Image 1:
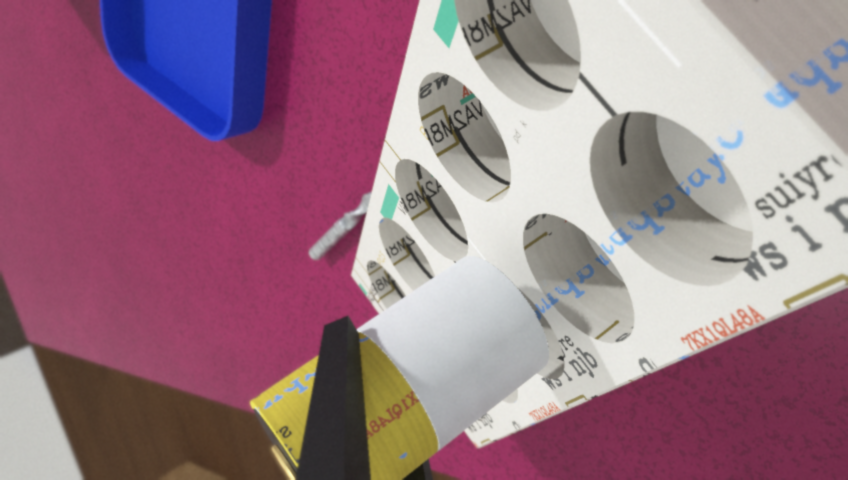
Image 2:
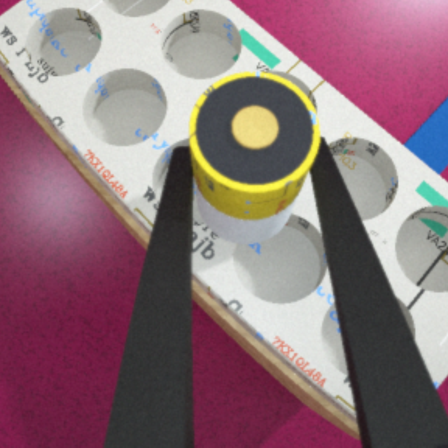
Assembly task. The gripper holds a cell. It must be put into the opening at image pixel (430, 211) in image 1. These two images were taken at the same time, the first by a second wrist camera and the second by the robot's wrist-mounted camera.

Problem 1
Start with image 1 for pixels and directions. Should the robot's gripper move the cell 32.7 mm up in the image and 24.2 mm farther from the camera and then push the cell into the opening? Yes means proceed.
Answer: Yes. It's already straight, so go ahead.
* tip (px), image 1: [502, 312]
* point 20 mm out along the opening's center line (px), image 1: [372, 247]
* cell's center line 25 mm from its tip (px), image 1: [422, 370]
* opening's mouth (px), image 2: [274, 108]
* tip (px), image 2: [245, 198]
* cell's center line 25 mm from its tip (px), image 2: [248, 175]
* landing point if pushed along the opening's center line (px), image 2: [244, 205]
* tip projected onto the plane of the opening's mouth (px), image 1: [529, 292]
